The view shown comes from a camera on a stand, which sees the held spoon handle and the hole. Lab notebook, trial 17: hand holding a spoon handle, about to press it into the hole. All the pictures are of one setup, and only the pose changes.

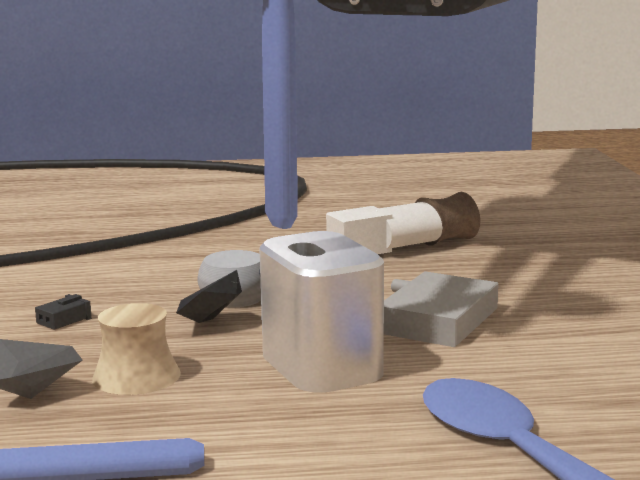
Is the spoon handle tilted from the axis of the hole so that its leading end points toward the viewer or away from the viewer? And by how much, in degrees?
Toward, 1 degree

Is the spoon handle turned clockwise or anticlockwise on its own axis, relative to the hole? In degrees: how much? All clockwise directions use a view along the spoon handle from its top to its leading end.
Anticlockwise, 11 degrees

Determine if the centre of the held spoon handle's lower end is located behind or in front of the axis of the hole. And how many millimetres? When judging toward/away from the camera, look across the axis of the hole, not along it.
In front, 3.4 mm

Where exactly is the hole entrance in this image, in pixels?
(306, 249)

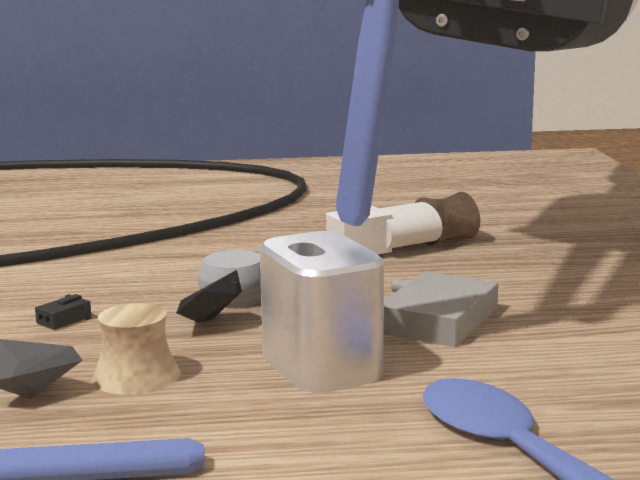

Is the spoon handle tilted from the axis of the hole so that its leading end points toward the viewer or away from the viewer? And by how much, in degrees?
Toward, 1 degree

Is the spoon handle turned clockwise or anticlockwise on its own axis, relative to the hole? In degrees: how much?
Anticlockwise, 20 degrees

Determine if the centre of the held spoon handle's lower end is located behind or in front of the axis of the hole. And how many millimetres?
Behind, 7.9 mm

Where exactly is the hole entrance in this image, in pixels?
(306, 249)

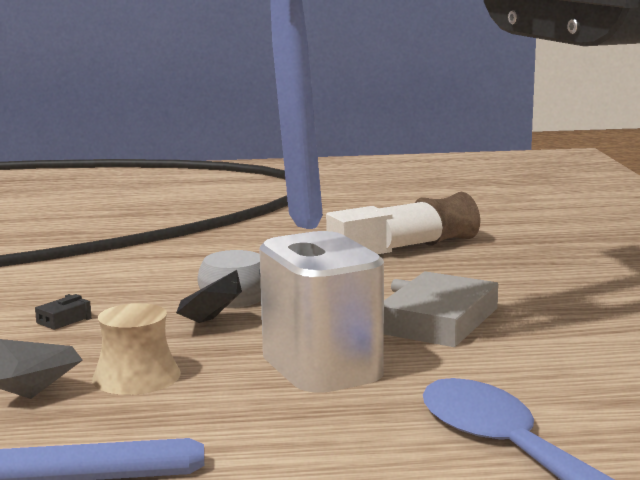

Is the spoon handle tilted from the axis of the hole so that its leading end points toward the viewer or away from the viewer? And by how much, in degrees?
Away, 1 degree

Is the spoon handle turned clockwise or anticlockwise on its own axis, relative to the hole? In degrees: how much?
Anticlockwise, 17 degrees

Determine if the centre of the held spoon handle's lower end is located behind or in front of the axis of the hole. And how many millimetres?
In front, 0.5 mm

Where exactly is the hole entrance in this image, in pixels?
(306, 249)

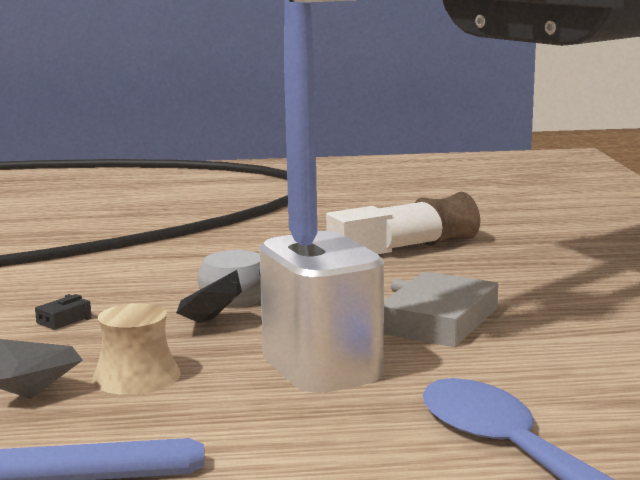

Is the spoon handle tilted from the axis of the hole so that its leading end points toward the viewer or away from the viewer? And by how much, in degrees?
0 degrees

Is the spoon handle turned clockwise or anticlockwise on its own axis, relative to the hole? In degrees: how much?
0 degrees

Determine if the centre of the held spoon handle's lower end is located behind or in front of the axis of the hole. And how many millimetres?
In front, 0.6 mm

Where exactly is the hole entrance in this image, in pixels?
(306, 249)

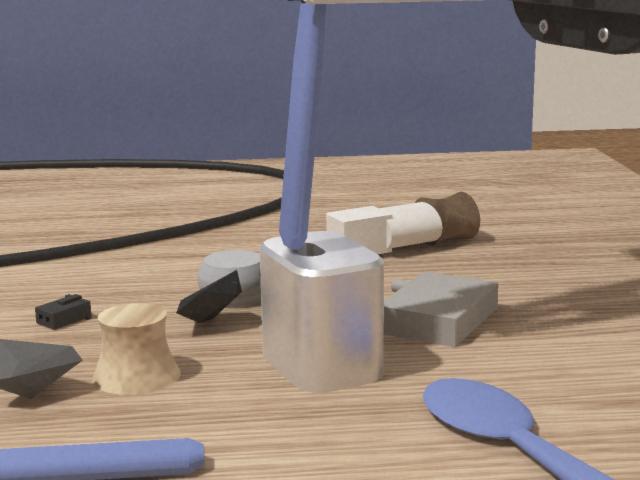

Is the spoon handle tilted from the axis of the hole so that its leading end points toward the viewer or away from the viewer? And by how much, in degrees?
Toward, 3 degrees

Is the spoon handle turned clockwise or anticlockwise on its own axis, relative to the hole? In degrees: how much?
Clockwise, 2 degrees

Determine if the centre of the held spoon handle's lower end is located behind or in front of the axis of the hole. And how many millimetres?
In front, 2.1 mm

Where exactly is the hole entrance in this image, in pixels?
(306, 249)

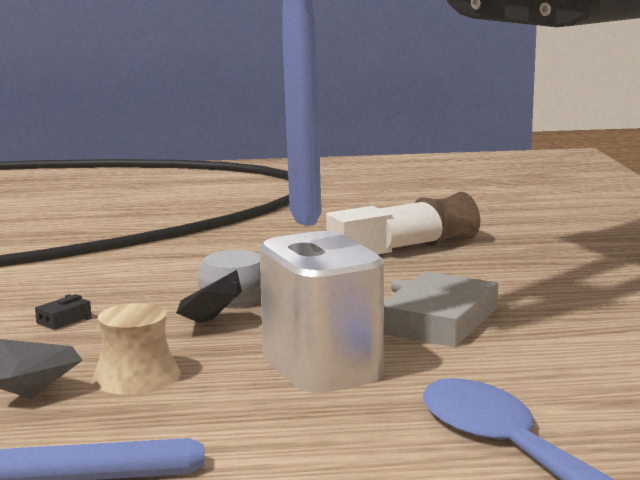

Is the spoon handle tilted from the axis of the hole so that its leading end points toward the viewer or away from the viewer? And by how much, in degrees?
Toward, 2 degrees

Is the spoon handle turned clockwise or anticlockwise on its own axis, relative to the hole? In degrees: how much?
Anticlockwise, 10 degrees

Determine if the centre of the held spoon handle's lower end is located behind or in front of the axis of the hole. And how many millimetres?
Behind, 1.9 mm

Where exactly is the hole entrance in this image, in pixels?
(306, 249)
